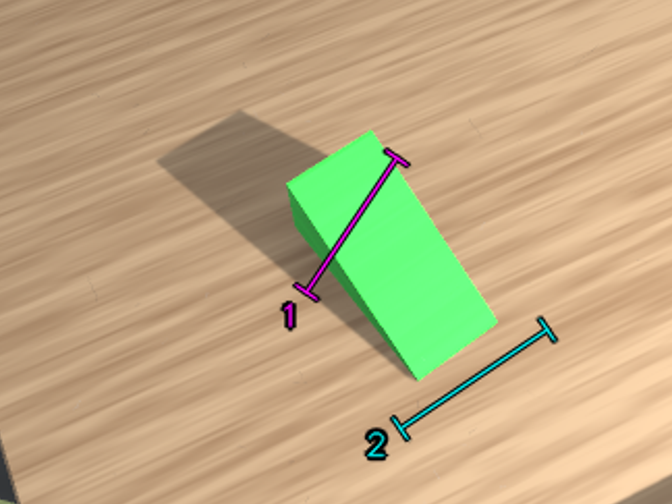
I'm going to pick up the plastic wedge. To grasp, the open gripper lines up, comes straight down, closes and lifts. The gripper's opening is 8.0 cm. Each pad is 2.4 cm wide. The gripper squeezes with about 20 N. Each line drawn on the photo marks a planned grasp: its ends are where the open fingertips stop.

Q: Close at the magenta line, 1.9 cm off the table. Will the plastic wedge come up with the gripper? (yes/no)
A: yes
